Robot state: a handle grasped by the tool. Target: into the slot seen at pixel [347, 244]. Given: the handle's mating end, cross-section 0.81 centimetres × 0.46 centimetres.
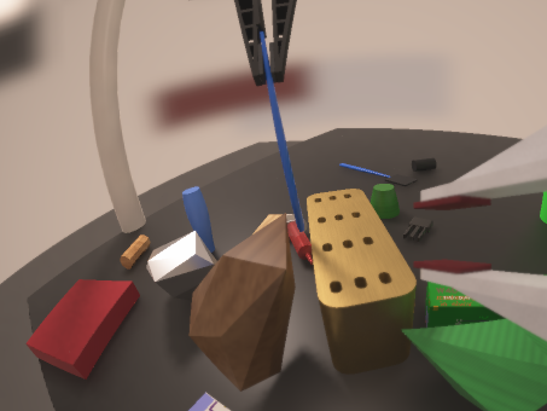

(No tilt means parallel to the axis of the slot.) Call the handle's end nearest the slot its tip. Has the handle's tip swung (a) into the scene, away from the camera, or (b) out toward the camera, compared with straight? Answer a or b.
b
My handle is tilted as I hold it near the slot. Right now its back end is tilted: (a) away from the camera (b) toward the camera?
a
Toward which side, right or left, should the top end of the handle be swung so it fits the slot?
right
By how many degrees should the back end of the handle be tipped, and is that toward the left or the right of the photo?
4°, toward the right.
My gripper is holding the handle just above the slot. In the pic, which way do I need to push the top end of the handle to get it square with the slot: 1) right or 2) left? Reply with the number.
1
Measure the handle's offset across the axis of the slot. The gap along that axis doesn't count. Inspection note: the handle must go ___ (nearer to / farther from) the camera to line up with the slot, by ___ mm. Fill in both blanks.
Nearer to, 14 mm
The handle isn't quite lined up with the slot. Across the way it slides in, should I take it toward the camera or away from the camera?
toward
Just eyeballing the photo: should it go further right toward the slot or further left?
It should go further right.
